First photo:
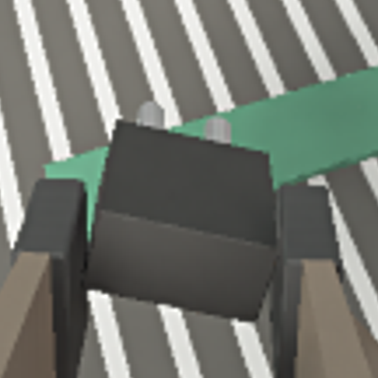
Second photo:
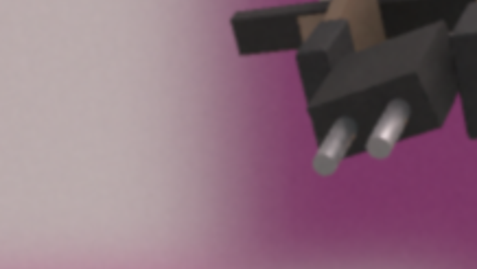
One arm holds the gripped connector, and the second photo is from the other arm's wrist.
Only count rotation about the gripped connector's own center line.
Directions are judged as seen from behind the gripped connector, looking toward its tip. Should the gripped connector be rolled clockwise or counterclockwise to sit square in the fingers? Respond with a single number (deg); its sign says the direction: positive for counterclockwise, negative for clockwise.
13.2
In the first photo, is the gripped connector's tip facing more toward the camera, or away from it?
away
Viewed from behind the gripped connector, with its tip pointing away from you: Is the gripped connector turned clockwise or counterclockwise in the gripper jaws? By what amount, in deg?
clockwise, 13.2 degrees
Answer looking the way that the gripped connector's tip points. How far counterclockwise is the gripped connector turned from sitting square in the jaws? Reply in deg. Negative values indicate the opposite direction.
-13.2
